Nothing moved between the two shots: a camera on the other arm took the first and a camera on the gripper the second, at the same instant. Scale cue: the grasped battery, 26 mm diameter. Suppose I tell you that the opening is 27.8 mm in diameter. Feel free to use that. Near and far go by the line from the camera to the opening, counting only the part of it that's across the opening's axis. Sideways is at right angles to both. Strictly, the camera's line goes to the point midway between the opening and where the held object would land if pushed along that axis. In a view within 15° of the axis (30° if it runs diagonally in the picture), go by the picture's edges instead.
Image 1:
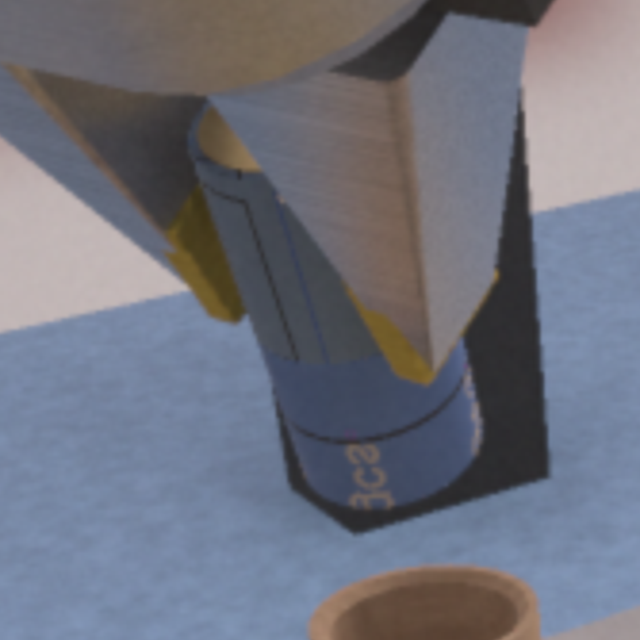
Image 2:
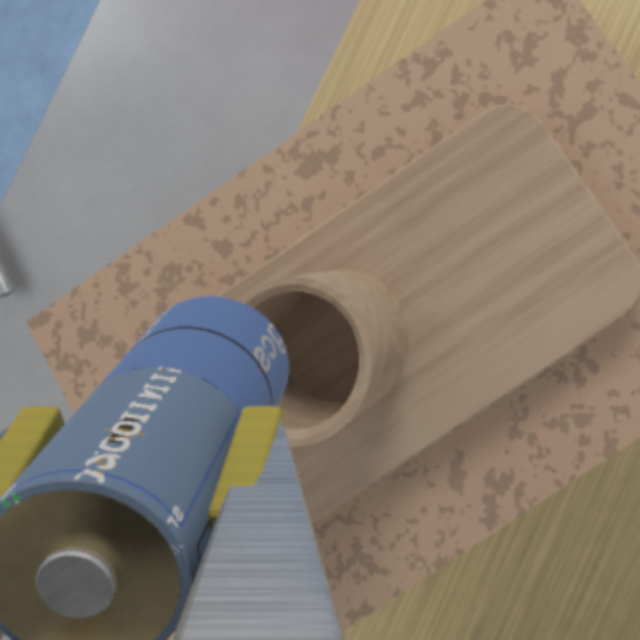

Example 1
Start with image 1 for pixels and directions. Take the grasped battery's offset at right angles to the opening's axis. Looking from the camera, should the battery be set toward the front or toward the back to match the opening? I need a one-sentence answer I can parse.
It should be set toward the front.

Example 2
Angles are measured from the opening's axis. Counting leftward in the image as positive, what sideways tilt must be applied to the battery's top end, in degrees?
-7°

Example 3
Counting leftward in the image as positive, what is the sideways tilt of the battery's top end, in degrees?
7°

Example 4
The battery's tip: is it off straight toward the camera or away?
Away, by 20°.

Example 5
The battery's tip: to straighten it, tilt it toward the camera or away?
Toward, by 20°.

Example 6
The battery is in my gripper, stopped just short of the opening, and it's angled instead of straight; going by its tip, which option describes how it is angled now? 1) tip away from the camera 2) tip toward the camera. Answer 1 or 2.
1

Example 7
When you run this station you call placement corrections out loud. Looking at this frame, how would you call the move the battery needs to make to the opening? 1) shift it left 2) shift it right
2

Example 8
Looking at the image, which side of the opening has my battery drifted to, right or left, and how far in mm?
Left, 1.3 mm
